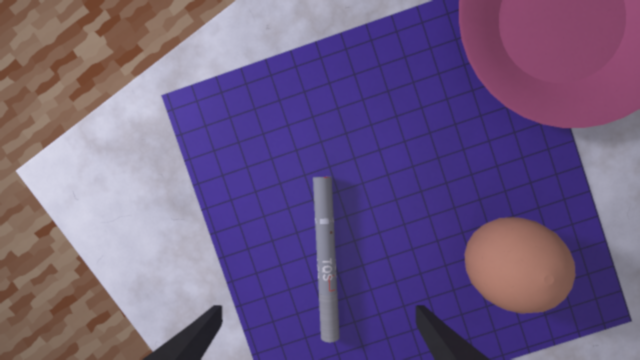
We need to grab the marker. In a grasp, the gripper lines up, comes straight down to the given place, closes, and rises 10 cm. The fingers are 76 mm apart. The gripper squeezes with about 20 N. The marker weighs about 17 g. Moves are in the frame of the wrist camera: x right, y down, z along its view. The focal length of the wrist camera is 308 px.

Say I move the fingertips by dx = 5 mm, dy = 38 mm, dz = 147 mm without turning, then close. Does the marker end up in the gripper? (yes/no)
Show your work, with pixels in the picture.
Open fingertips: [281, 284] and [368, 284]
Their height above the table: 8 mm
Way in: clear.
The fingers overlap it by 8 mm from their tips.
Width at the pads: 15 mm
Once gripped, the pads press on it head-on.
Weight: about 17 g
Center of mass: [326, 258], 23 mm horizontally from the middle of where it's gripped
The pads can hold that.
Answer: yes

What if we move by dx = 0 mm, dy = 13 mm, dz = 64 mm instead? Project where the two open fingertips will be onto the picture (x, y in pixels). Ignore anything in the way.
[256, 289] and [382, 289]

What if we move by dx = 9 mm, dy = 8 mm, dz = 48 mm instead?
[266, 290] and [404, 290]

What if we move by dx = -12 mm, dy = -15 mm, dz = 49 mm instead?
[229, 249] and [366, 248]

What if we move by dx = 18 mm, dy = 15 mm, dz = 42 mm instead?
[282, 306] and [425, 306]

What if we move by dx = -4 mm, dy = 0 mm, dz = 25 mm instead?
[231, 291] and [390, 291]

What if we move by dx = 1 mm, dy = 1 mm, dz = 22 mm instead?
[240, 295] and [403, 295]

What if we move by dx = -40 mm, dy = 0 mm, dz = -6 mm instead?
[110, 321] and [312, 321]
